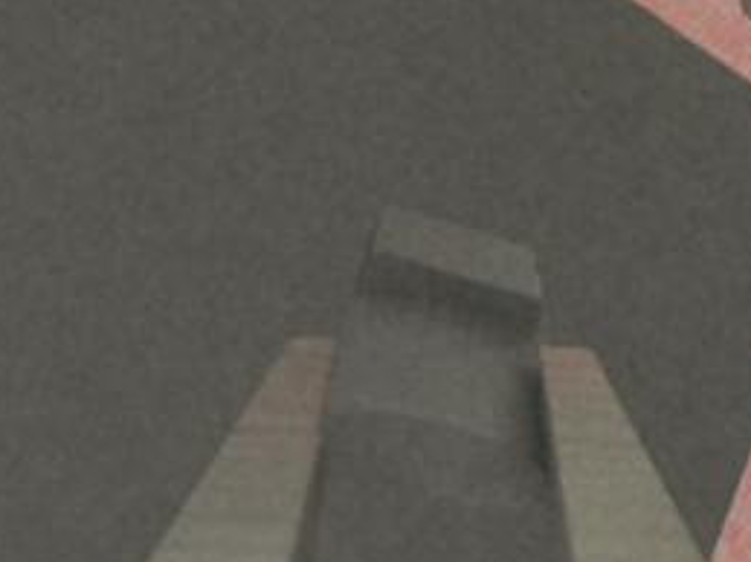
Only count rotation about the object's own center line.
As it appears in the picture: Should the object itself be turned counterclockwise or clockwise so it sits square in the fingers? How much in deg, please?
Counterclockwise, 16 degrees
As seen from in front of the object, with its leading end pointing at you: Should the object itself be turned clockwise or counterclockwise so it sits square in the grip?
Clockwise
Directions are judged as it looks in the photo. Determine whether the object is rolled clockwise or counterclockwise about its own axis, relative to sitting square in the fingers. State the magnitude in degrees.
Clockwise, 16 degrees
